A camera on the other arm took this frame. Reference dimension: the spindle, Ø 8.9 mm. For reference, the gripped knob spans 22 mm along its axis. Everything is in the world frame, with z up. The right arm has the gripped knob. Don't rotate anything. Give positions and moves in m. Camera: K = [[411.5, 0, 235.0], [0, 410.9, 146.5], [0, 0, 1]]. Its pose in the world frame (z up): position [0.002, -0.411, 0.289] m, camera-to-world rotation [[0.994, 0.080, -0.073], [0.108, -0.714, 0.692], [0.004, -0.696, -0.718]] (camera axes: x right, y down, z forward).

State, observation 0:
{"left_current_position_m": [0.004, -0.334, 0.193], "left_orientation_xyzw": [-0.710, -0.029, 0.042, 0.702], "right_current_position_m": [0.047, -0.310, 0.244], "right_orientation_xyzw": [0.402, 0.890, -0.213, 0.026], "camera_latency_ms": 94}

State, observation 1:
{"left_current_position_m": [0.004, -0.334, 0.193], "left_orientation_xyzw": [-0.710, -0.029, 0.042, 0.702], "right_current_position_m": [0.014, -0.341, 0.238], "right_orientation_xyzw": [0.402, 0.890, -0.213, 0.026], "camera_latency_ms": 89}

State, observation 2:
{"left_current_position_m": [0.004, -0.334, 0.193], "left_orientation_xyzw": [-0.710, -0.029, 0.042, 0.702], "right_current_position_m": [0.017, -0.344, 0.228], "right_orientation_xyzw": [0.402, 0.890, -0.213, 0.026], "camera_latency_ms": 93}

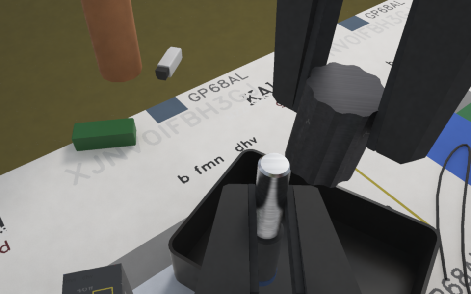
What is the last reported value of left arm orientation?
[-0.710, -0.029, 0.042, 0.702]
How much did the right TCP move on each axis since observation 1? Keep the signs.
[0.003, -0.003, -0.010]
